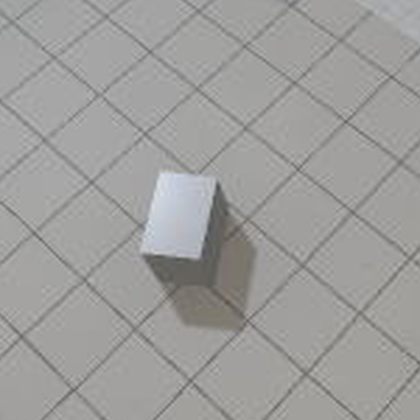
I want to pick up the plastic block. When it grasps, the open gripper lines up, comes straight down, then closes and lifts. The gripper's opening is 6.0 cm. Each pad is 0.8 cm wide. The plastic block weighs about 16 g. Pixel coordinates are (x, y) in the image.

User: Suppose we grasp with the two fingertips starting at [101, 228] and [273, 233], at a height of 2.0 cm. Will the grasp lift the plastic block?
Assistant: Yes
